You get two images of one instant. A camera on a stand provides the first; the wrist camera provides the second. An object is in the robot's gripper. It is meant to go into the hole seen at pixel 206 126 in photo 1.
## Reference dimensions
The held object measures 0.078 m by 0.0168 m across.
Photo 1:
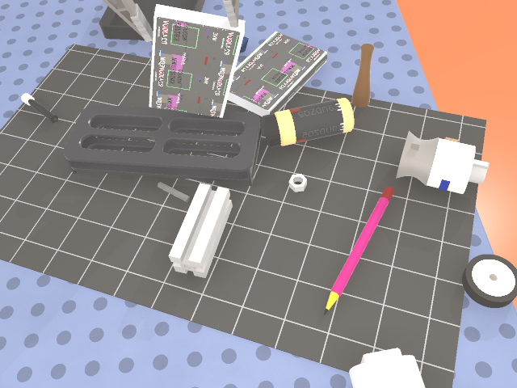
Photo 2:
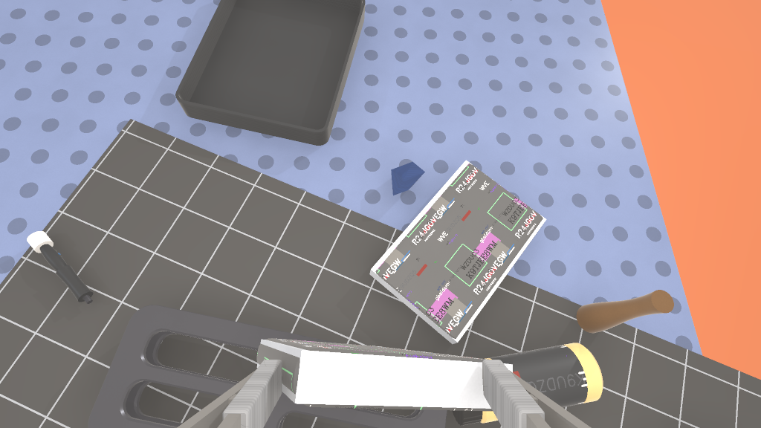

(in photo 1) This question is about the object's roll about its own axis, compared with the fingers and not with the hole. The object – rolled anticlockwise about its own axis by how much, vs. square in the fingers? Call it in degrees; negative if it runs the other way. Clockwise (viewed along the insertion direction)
-5

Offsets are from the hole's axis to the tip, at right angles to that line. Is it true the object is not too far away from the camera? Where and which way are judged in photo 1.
No

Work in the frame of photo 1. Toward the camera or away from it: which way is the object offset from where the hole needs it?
Away

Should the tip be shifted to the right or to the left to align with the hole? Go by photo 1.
Right

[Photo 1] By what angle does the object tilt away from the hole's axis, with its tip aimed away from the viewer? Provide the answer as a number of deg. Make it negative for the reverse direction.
9

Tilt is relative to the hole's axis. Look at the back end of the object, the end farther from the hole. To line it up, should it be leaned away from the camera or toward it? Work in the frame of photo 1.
Away

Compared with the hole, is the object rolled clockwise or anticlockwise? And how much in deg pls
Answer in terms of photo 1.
Anticlockwise, 8 deg

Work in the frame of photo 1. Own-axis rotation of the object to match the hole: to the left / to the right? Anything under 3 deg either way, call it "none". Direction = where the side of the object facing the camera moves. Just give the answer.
Left

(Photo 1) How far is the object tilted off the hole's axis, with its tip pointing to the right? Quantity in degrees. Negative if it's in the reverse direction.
-15

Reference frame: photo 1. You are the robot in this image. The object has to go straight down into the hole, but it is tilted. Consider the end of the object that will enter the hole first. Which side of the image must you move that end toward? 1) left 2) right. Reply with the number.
2
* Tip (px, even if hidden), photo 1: (186, 106)
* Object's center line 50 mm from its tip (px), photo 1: (191, 73)
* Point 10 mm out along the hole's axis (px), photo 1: (205, 119)
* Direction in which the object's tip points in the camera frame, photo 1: [-0.22, 0.49, 0.84]
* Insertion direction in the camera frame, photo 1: [0.07, 0.58, 0.81]
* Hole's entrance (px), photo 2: (357, 389)
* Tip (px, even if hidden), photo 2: (325, 357)
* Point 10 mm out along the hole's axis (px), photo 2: (357, 389)
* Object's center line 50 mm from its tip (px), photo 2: (351, 364)
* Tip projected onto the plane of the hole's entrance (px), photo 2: (326, 358)
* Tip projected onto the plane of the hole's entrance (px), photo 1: (188, 116)

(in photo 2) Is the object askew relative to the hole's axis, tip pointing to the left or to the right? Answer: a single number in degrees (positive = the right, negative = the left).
-17

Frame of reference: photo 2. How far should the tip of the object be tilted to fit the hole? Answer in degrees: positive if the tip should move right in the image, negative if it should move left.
+17°
